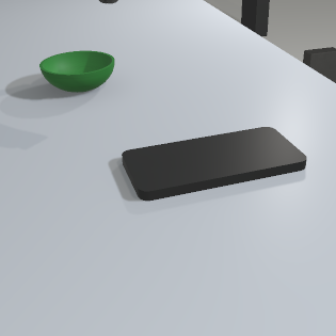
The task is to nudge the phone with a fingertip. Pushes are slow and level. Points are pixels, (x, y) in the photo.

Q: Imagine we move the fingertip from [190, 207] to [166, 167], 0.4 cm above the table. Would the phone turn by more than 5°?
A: Yes
